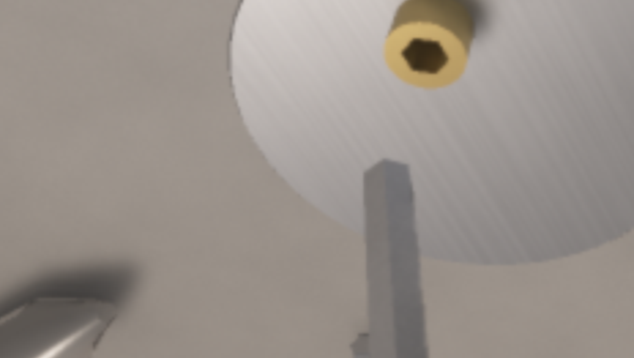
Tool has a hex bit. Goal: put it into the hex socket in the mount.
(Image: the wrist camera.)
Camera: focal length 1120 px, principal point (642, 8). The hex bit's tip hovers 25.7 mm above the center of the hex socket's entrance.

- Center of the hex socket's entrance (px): (425, 56)
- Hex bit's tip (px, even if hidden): (387, 177)
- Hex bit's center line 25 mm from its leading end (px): (397, 314)
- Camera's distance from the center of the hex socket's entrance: 17.0 cm
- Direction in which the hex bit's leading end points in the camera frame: [-0.23, -0.48, 0.84]
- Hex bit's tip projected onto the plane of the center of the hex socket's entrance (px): (424, 56)
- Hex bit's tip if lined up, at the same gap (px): (388, 177)
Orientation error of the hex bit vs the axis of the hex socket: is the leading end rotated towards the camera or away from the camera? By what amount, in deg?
Away, 10 degrees
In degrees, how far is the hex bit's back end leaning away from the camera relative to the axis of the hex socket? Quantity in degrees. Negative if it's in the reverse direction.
-10
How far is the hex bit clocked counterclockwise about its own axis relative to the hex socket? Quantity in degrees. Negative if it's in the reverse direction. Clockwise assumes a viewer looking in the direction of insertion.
-18
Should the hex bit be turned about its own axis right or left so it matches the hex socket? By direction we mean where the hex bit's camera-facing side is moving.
Left
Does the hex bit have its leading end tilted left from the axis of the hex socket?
Yes
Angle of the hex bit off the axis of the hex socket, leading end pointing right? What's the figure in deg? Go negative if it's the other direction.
-12
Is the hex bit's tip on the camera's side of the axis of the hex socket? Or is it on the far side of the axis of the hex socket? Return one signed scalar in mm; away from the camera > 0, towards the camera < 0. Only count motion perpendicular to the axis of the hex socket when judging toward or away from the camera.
0
